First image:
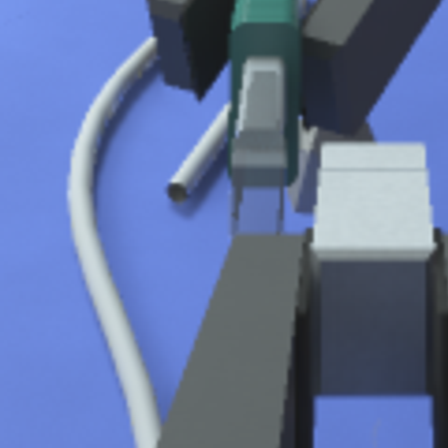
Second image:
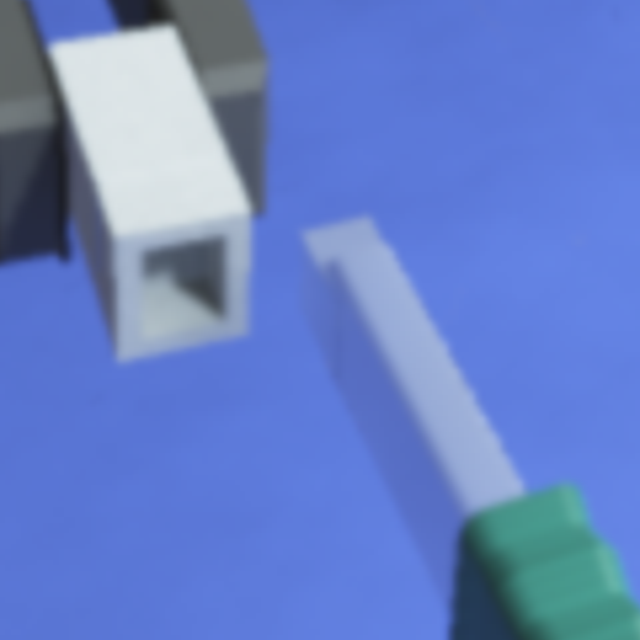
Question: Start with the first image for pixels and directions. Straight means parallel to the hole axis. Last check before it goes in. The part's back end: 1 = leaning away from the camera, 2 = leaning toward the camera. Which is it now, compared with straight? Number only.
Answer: 1
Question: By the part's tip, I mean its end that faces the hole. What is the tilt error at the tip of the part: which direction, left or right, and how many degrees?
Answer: Right, 2.8°
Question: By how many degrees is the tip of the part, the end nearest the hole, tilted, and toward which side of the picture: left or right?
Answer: 2.8° to the right
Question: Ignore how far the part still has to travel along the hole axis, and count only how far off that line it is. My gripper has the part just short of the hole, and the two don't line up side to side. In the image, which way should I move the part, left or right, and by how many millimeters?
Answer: Right, 10.6 mm
